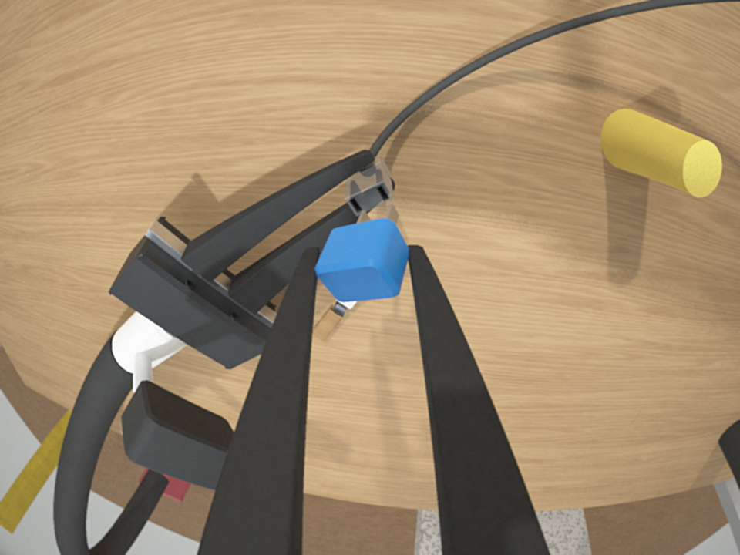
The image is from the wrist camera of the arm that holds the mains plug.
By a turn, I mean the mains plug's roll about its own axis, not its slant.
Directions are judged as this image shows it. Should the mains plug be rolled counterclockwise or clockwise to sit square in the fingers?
clockwise

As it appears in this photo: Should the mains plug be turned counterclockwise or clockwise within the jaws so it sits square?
clockwise

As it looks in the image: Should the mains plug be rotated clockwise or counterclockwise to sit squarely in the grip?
clockwise

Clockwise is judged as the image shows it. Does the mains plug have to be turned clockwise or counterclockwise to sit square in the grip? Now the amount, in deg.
clockwise, 26.9°
